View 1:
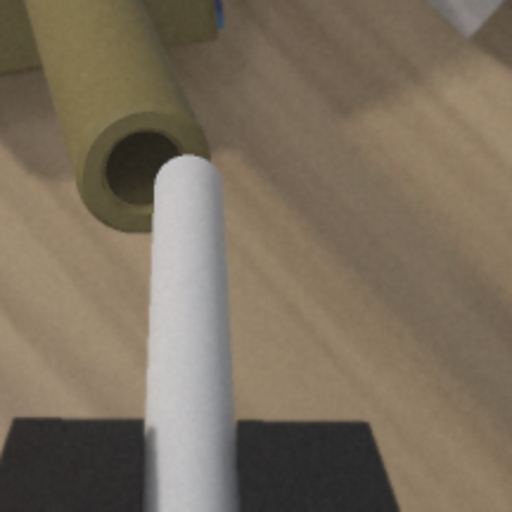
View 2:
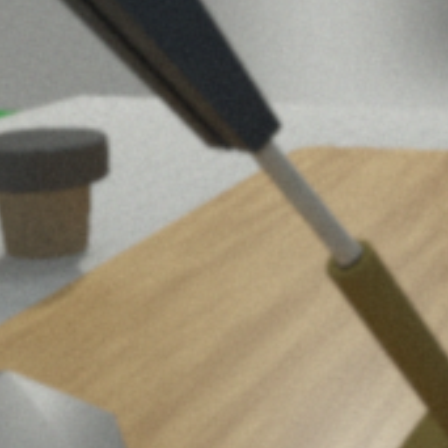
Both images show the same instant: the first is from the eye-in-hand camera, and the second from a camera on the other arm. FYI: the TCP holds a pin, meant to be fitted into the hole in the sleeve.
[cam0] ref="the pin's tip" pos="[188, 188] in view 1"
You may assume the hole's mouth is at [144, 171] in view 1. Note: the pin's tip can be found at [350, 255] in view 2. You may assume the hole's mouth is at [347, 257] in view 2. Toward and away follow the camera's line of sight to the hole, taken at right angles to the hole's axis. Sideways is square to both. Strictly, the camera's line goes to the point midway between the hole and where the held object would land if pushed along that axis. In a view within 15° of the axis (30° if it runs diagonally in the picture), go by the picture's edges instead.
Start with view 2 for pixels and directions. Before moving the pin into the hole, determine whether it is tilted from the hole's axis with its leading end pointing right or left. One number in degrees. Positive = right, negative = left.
+3
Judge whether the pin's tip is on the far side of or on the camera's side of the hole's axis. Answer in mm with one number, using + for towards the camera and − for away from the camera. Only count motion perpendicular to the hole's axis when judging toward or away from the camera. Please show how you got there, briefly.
View 2: leading end at [350, 255], hole at [347, 257]
View 1: leading end at [188, 188], hole at [144, 171]
Let g be the gap along the axis, d the offset away from view 2's camera, and s the offset to the right in view 2
s ≈ 0.4 mm
In view 2 it looks 0.0 mm out along the axis: 0.8 g + 0.6 d = 0.0
In view 1 it looks 1.8 mm out along the axis: 0.47 g - 0.56 d - 0.69 s = 1.8
Solving: g = 1.7 mm, d = -2.3 mm
Final answer: +2.3
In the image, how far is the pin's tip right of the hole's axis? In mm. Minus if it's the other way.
+0.4
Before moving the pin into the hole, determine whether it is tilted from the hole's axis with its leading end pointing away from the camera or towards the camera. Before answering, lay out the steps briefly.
If it were straight, the pin would be seen about 53° from end-on
It's seen about 64° from end-on
Its rear end leans 64 - 53 = 11° away from the camera, so its leading end points towards the camera
Final answer: towards
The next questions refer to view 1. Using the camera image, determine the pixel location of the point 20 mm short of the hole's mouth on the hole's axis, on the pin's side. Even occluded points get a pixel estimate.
[218, 368]
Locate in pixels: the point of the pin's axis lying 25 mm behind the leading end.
[190, 461]
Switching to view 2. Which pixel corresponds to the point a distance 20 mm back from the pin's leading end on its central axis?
[270, 157]
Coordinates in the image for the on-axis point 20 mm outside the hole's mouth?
[282, 165]
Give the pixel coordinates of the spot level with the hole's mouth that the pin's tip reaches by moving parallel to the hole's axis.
[355, 263]
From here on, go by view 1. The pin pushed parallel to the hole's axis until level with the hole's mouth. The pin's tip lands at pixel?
[182, 174]
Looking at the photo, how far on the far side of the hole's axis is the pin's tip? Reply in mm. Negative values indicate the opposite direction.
+1.2
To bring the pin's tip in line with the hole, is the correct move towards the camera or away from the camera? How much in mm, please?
towards, 1.2 mm
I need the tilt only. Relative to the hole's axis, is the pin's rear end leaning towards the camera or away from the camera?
towards
